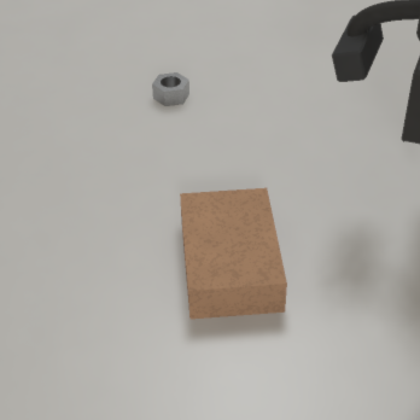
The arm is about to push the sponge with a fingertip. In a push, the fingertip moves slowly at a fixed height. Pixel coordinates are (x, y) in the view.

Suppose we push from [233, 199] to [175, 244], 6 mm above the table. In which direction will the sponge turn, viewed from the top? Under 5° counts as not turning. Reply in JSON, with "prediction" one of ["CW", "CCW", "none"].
{"prediction": "CCW"}
